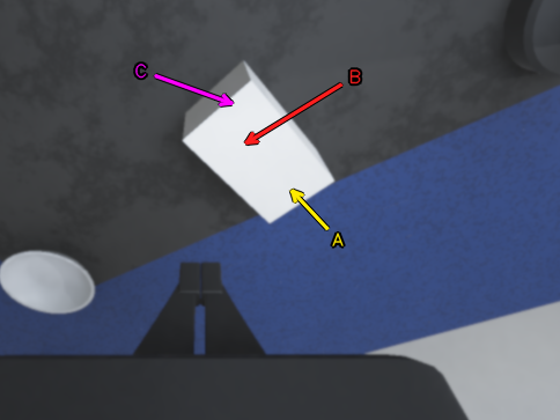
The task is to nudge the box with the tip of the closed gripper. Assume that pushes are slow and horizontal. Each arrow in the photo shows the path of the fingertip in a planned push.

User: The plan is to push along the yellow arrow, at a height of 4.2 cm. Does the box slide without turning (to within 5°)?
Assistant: Yes.
